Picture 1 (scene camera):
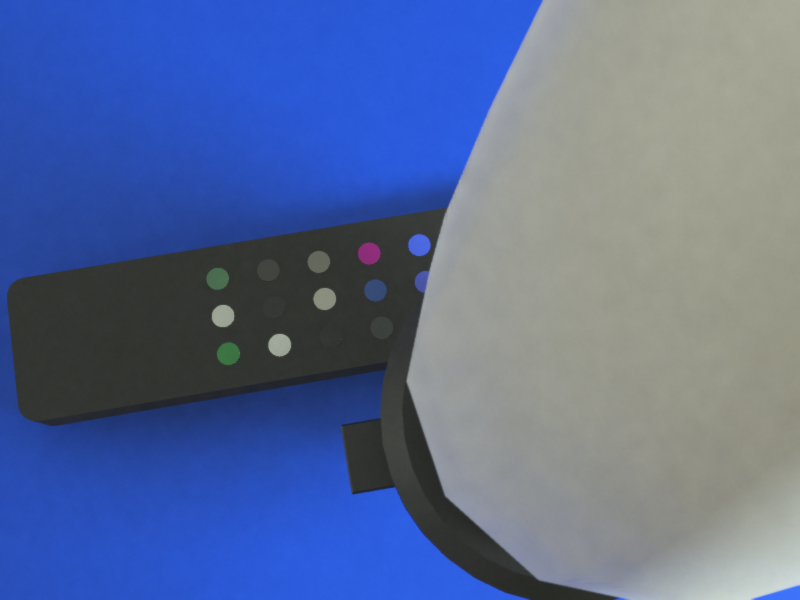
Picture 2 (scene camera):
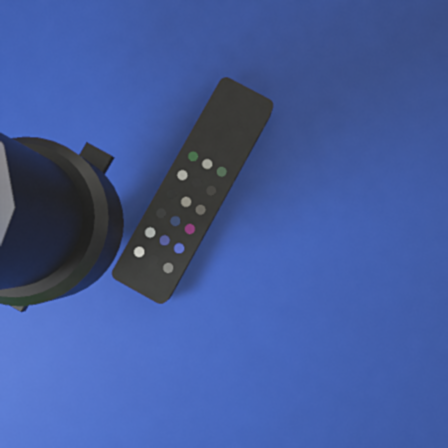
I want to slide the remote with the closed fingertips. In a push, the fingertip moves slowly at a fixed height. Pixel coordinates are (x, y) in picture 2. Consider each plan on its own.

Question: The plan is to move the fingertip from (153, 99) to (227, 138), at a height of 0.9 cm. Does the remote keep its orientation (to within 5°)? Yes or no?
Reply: No

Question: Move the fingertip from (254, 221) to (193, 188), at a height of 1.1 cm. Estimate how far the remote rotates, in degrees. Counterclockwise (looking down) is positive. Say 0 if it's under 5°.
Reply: 0

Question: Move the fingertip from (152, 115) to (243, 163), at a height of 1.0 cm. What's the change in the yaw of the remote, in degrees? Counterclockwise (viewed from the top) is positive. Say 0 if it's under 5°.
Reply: -33

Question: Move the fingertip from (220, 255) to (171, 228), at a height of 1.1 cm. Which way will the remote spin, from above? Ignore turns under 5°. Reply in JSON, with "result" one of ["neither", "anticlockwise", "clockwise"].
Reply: {"result": "clockwise"}

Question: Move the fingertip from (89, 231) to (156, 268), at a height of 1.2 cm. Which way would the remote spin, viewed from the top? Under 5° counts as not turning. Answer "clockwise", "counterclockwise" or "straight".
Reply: counterclockwise

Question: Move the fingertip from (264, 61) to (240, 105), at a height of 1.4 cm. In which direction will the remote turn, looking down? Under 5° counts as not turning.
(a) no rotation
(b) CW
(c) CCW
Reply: a

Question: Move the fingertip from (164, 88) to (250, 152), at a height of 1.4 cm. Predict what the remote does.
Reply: It slides, and turns clockwise by about 30° (seen from above).

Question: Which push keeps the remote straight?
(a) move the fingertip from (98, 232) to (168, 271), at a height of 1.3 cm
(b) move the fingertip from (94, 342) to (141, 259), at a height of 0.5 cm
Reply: (b)
